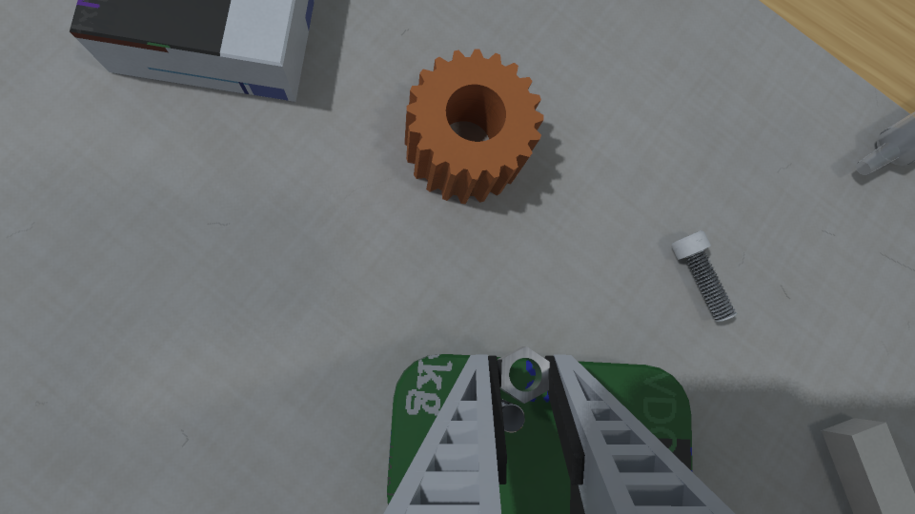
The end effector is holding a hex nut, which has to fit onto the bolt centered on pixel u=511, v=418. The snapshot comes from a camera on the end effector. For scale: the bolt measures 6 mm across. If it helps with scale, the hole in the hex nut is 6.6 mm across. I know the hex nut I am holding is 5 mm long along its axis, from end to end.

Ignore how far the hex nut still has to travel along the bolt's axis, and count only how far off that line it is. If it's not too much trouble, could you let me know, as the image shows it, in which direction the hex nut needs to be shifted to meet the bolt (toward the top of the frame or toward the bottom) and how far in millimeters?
Toward the bottom of the frame, 9.2 mm
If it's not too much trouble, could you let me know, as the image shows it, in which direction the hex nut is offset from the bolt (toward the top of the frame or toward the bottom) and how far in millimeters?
Toward the top of the frame, 9.2 mm
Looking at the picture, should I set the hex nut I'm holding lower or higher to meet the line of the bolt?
lower
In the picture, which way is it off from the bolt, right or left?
right
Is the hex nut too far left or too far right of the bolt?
right
